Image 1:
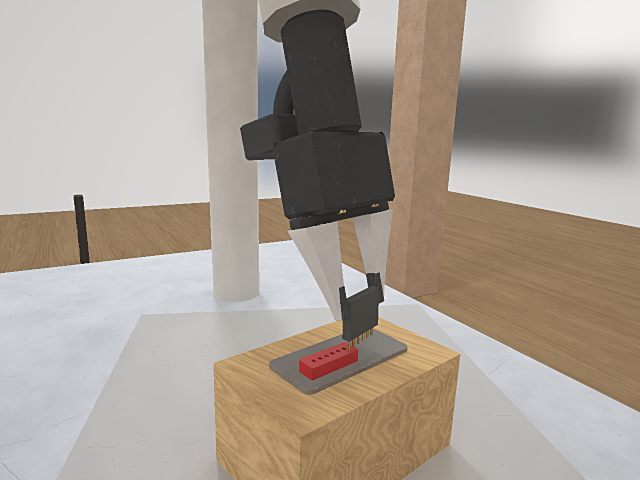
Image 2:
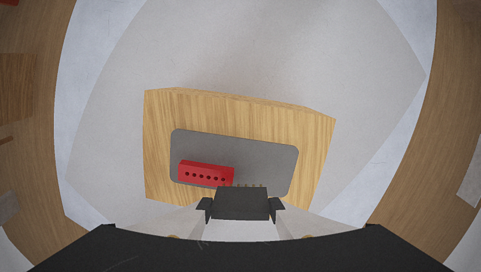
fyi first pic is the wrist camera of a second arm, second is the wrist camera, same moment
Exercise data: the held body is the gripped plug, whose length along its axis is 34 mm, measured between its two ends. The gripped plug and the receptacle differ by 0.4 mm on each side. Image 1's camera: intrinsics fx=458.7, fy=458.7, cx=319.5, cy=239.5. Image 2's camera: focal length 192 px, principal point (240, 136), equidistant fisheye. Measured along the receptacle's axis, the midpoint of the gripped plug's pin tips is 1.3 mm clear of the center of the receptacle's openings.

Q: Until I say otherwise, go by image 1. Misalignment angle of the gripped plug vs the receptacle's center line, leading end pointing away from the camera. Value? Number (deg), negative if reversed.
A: 2
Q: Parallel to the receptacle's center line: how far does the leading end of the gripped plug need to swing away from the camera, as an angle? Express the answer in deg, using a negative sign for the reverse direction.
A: -2
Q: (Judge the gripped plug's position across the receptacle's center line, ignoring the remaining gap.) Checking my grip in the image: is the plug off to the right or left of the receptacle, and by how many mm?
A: Right, 19.5 mm
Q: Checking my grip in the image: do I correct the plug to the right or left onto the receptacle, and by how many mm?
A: Left, 19.5 mm
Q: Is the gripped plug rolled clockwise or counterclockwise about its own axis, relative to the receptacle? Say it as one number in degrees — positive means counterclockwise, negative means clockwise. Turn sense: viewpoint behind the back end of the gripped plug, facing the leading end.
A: 9
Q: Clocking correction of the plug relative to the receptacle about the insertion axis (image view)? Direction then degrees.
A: CW 9 deg
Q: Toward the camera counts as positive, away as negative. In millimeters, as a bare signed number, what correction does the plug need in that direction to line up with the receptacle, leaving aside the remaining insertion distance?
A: 17.5
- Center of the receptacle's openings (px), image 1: (329, 354)
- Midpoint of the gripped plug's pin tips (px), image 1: (360, 341)
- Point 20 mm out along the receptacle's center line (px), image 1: (330, 325)
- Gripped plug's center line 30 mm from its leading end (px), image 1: (361, 299)
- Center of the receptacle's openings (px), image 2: (204, 177)
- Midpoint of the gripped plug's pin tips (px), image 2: (242, 185)
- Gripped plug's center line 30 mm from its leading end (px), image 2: (240, 211)
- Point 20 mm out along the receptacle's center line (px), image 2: (199, 192)
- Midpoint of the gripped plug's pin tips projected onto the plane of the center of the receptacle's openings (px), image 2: (242, 184)
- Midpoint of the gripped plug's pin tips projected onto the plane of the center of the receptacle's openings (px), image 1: (360, 343)
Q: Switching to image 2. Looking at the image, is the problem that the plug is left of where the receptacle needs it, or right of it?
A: It's right of it.
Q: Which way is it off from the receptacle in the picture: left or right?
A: Right
